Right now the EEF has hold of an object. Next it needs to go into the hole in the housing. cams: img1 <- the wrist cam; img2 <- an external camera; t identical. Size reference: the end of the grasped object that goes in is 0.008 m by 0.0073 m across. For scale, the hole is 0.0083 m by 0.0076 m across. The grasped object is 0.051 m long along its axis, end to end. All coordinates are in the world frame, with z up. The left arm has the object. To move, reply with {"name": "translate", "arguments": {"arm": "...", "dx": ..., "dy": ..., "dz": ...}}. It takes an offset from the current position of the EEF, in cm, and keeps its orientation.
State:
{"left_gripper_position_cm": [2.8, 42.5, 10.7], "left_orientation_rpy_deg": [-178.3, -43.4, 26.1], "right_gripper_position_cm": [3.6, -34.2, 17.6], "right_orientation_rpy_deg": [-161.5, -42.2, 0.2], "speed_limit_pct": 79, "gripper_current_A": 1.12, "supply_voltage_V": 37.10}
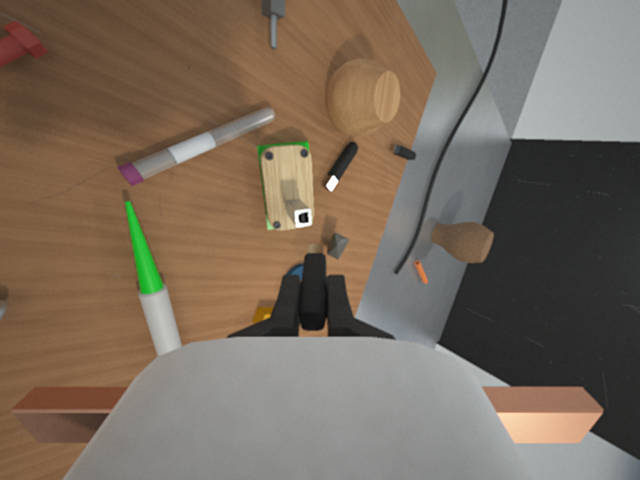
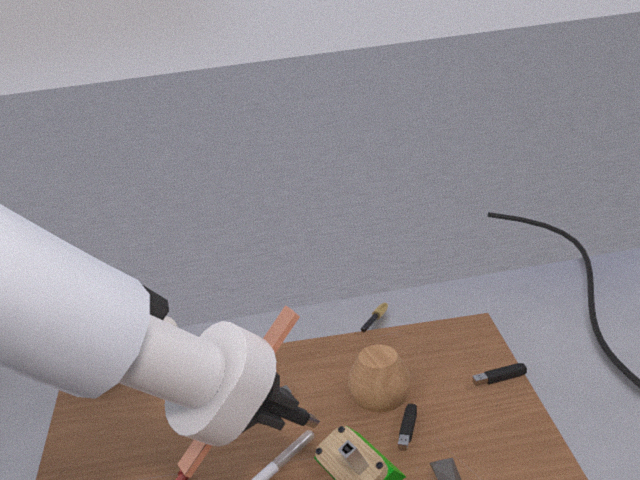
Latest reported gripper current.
1.12 A
